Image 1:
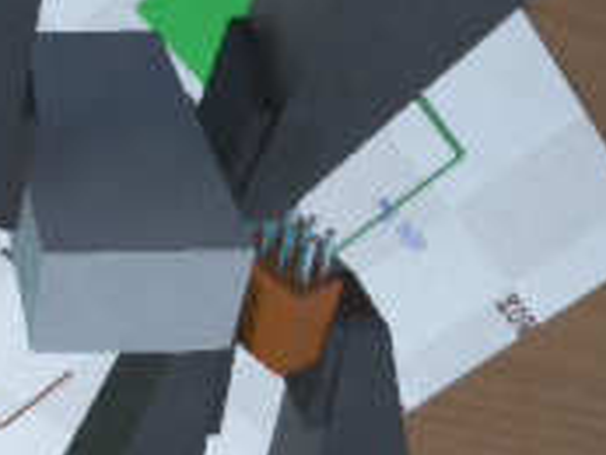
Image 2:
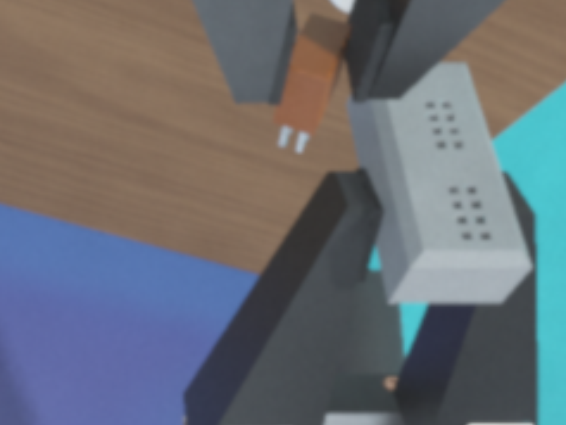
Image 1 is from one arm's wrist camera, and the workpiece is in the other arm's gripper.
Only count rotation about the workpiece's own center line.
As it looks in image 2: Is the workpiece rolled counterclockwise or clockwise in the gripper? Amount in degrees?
26° clockwise
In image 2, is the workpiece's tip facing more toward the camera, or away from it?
away
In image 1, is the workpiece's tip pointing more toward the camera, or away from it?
toward
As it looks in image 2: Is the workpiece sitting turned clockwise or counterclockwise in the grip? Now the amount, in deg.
26° clockwise
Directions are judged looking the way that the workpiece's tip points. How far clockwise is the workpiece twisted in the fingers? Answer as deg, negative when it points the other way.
26
